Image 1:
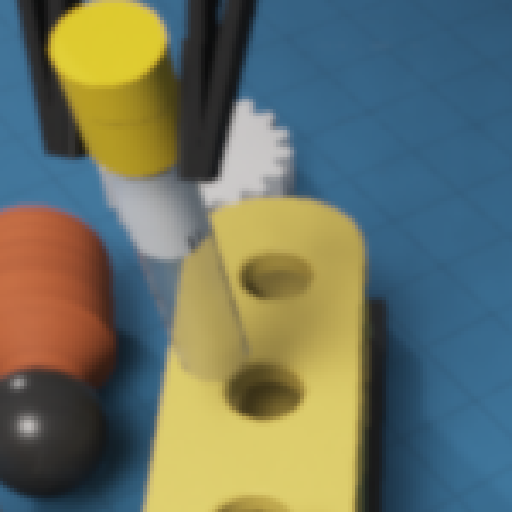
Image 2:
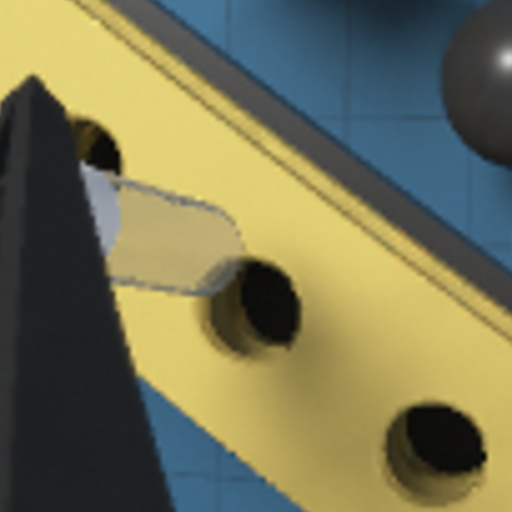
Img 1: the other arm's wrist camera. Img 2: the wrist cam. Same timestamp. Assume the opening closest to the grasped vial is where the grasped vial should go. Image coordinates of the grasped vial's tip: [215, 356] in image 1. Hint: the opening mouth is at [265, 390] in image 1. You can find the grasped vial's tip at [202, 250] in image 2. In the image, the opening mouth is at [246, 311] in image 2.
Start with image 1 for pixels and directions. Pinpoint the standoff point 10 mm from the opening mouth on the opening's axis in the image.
[258, 343]
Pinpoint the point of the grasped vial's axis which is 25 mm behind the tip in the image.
[176, 243]
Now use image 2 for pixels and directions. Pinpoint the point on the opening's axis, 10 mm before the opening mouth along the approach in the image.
[220, 321]
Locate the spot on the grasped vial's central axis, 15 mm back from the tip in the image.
[138, 235]
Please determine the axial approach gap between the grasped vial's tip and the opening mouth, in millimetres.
12.7 mm
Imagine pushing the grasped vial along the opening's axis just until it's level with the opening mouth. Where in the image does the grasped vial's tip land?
[236, 243]
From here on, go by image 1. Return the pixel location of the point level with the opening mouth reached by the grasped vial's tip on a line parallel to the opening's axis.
[226, 416]
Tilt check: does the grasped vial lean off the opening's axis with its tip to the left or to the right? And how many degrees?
Right, 5 degrees
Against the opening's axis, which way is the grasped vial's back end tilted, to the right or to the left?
Left
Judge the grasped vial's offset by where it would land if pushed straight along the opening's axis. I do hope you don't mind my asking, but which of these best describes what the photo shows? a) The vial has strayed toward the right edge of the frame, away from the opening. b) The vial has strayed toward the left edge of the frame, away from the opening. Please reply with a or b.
b
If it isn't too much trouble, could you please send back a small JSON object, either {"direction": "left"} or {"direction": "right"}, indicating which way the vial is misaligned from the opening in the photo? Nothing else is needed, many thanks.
{"direction": "left"}
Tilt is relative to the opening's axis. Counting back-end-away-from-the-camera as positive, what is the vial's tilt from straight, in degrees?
-10 degrees
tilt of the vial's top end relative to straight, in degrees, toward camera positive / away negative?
+10°
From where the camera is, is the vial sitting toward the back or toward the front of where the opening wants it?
front
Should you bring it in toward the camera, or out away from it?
Out away from it
